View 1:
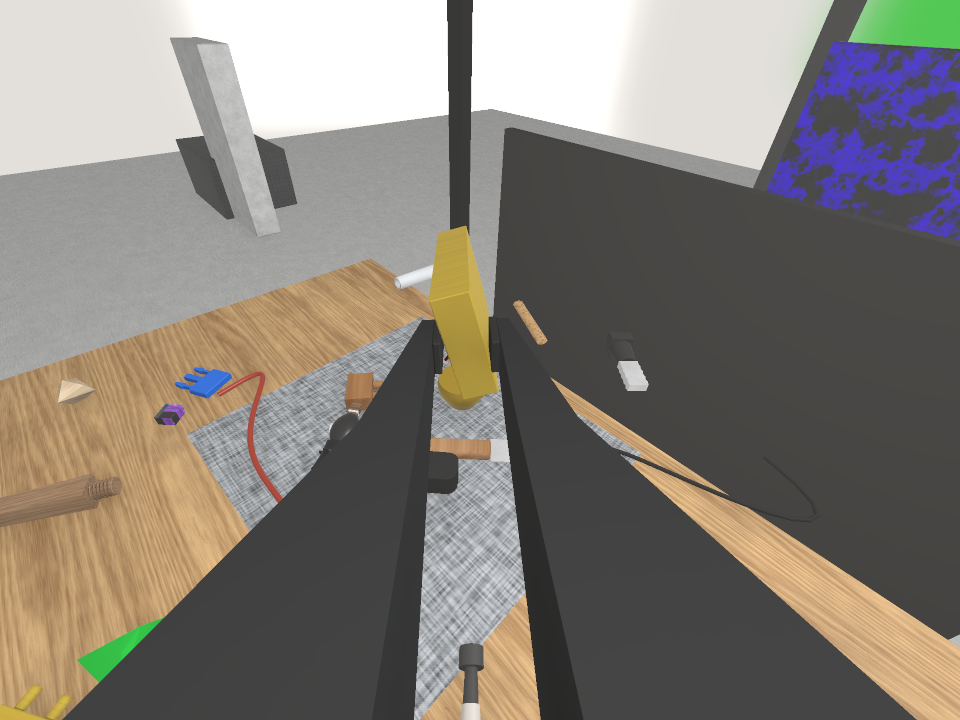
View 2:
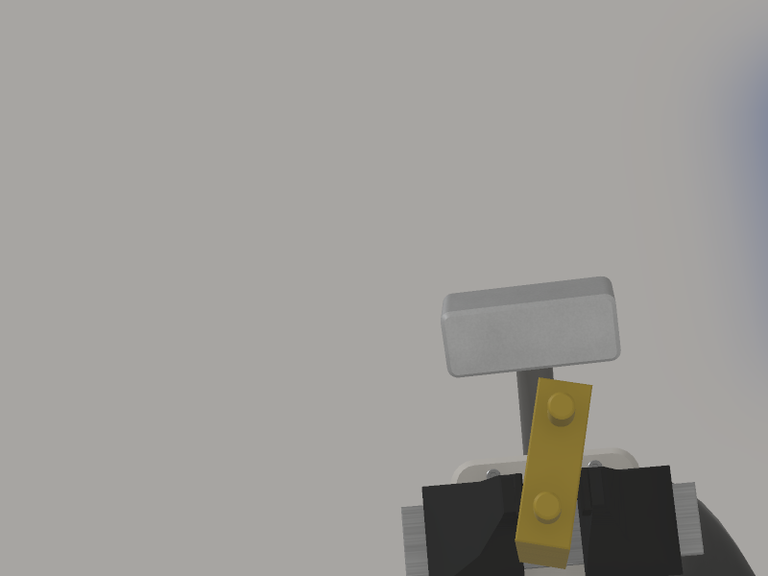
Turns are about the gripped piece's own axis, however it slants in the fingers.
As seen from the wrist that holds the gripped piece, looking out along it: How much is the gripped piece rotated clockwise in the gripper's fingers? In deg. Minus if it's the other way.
-14
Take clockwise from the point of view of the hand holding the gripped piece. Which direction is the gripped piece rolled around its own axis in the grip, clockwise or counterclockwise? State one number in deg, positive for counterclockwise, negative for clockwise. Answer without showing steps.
14
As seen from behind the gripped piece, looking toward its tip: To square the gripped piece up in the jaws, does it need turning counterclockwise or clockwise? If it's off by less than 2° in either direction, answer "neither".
Clockwise
